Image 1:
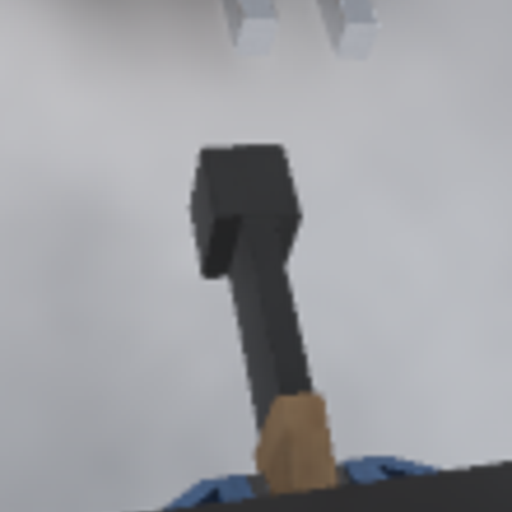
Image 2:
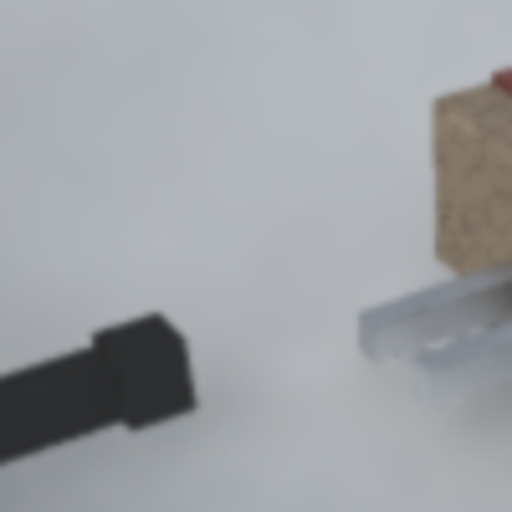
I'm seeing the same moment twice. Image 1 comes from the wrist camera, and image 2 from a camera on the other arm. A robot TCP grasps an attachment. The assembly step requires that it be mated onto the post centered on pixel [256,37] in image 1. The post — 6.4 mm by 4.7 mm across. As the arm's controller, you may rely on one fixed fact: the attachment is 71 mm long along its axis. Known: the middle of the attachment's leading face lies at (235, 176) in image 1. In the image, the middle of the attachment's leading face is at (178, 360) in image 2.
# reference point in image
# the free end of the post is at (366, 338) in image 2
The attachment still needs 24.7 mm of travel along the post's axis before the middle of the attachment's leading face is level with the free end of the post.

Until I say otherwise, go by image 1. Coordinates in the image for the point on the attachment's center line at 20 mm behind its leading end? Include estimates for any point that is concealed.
(268, 329)
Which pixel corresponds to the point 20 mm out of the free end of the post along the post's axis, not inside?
(289, 154)
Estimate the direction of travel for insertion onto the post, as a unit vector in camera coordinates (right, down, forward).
[-0.08, -0.88, 0.46]
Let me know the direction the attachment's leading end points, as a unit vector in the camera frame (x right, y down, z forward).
[-0.08, -0.88, 0.46]
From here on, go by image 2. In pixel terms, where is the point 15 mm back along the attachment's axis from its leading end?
(74, 396)
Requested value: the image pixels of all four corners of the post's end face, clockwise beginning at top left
(356, 310), (374, 325), (376, 366), (359, 351)
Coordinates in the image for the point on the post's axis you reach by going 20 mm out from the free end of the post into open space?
(236, 384)
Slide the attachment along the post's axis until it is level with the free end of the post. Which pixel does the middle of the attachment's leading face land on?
(339, 305)
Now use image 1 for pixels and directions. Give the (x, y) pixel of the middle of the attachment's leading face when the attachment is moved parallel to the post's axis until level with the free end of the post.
(200, 26)
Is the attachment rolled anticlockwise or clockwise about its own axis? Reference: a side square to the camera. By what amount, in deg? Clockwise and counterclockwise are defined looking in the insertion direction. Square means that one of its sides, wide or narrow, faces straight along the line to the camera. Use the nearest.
17 degrees clockwise
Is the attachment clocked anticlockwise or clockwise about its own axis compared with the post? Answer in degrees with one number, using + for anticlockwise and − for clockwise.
+2
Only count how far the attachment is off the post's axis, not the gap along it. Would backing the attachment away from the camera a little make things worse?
No
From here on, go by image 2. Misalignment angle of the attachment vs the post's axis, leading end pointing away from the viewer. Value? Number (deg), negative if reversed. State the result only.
0
